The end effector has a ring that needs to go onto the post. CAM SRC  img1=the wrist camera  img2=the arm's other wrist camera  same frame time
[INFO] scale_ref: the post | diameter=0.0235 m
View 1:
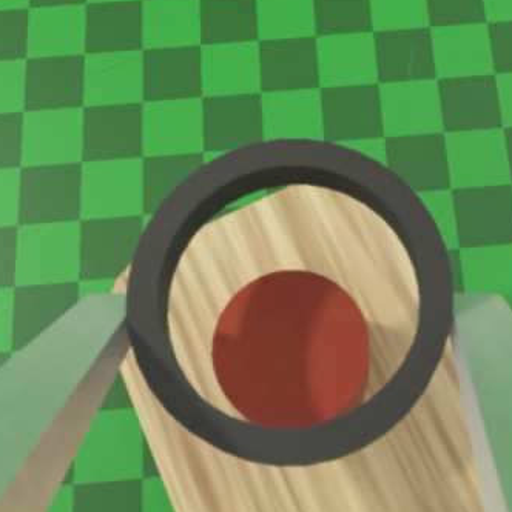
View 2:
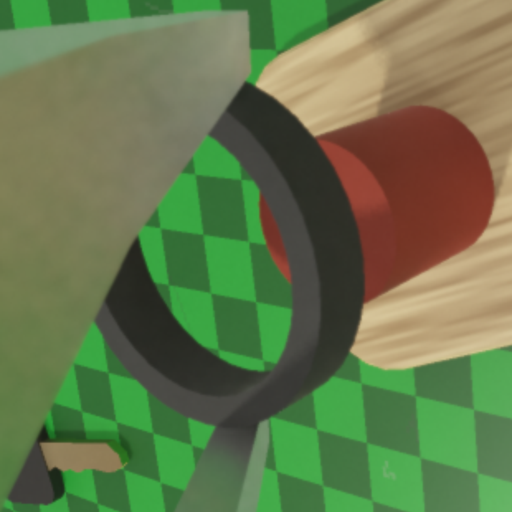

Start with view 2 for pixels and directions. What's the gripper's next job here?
It's lined up and straight, so guide it straight on.

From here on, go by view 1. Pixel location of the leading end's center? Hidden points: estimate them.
[293, 303]

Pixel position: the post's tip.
[290, 346]

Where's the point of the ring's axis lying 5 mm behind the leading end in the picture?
[291, 295]

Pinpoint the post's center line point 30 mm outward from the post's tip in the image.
[274, 303]

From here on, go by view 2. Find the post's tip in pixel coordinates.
[324, 225]

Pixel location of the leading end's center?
[230, 241]

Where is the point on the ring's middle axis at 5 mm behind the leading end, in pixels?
[201, 253]

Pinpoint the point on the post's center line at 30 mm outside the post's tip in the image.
[151, 298]

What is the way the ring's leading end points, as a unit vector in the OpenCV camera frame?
[0.55, -0.26, 0.79]

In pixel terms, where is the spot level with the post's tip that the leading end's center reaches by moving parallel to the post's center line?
[304, 212]

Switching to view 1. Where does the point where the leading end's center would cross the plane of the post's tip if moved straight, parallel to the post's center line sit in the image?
[299, 323]
